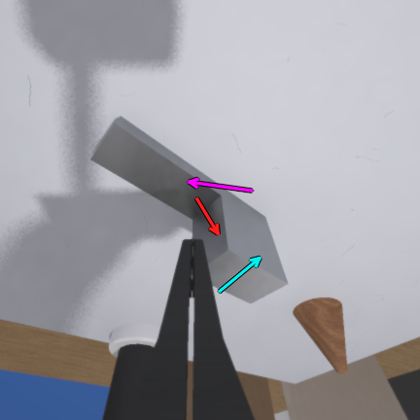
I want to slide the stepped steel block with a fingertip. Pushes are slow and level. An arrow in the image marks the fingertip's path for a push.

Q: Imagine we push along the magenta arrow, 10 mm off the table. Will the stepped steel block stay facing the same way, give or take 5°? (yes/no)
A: no
